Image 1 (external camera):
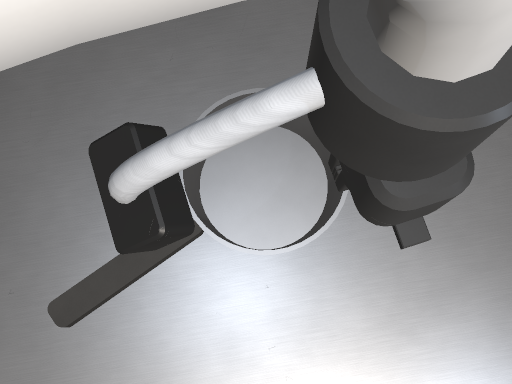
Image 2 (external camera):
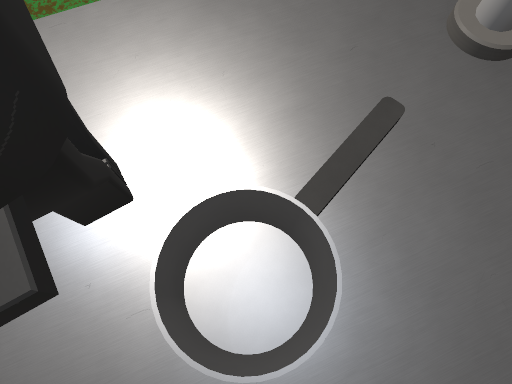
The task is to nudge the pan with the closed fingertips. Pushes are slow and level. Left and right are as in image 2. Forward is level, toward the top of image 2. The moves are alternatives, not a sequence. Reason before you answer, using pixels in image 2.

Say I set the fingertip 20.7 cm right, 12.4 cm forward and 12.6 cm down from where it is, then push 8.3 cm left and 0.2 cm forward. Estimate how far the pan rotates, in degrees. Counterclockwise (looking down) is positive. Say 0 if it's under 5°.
Center of mass: [254, 272]
Path: [418, 113] to [324, 112]
Looking along the push, its line passes 13.8 cm right of the center of mass.
Pushing on the right turns it counterclockwise.
Answer: 20

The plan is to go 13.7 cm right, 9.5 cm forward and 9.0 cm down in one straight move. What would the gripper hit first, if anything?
Path of the gripper's tip: [100, 193] to [354, 119]
Height above the table: 17.3 cm to 8.3 cm
Nothing is in the way.
Answer: Nothing
